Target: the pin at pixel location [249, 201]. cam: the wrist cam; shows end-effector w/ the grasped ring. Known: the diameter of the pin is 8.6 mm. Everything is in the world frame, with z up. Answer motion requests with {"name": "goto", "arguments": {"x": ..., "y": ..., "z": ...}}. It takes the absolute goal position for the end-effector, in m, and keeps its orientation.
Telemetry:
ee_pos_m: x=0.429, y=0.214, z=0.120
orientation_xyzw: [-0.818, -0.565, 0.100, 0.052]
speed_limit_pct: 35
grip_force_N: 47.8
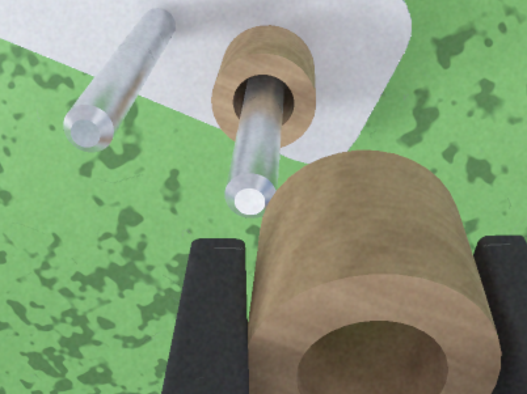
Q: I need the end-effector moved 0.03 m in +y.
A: {"name": "goto", "arguments": {"x": 0.429, "y": 0.244, "z": 0.120}}
